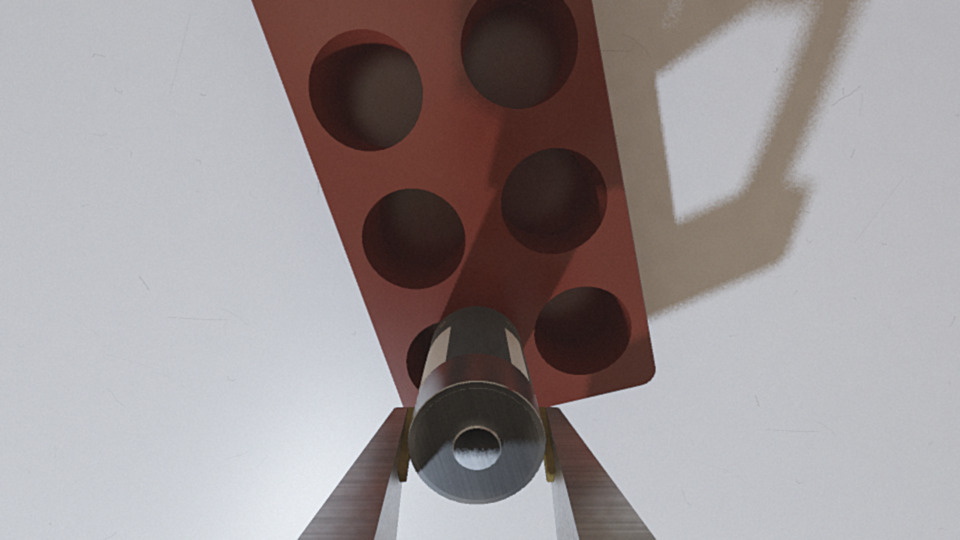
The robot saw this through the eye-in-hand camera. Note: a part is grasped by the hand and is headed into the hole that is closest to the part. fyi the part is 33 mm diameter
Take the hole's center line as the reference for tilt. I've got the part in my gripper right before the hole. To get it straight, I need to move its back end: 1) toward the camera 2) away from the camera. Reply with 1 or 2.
2

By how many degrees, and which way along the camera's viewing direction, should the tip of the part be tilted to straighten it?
6° toward the camera

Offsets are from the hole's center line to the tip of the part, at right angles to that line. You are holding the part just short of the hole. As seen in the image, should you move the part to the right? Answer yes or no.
No

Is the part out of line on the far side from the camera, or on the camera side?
On the camera side, 8 mm.
